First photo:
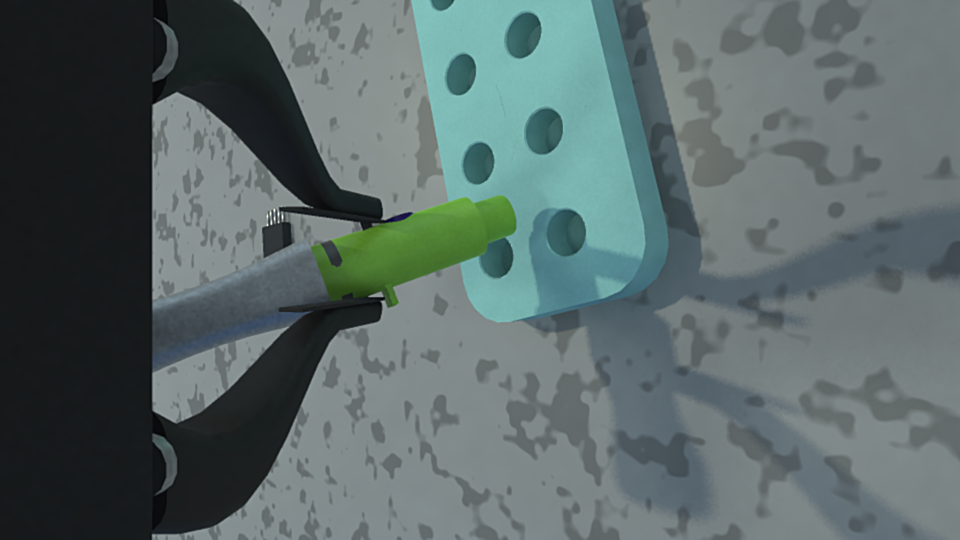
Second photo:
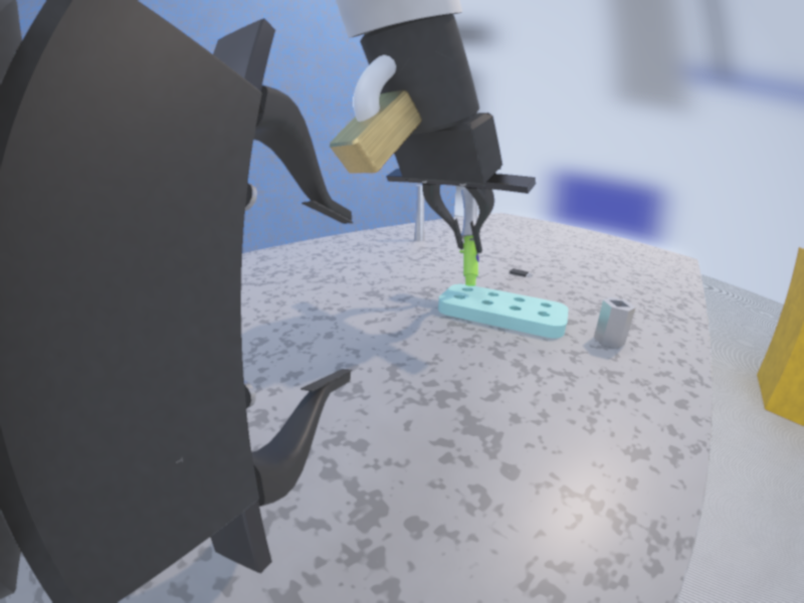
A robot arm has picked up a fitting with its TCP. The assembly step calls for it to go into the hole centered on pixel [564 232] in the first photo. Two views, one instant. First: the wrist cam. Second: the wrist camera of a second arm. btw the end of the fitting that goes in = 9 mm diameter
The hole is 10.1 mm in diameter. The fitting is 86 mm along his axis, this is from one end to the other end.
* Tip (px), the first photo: (506, 214)
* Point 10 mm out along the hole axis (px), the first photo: (537, 230)
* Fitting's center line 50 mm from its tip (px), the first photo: (274, 294)
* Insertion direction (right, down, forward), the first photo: [0.66, 0.00, 0.75]
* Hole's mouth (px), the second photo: (460, 296)
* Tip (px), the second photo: (470, 285)
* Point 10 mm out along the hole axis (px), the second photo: (461, 285)
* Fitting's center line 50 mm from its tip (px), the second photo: (470, 229)
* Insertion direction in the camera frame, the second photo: [-0.01, 0.92, 0.39]
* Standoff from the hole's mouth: 9 mm
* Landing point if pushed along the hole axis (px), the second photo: (469, 295)
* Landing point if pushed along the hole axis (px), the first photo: (531, 216)

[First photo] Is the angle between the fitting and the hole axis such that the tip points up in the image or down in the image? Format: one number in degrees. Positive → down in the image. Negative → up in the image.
-22

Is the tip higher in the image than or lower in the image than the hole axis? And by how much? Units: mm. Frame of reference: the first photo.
Higher, 3 mm

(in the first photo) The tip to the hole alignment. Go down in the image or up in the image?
Down

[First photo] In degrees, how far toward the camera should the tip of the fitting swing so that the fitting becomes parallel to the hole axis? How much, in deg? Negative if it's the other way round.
-24

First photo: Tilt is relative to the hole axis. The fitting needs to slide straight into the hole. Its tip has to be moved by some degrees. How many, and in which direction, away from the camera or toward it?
24 degrees, away from the camera.

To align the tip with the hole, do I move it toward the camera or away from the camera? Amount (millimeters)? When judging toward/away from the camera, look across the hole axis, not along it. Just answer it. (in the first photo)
Toward, 9 mm

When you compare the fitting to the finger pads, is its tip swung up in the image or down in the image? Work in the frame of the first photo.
Up
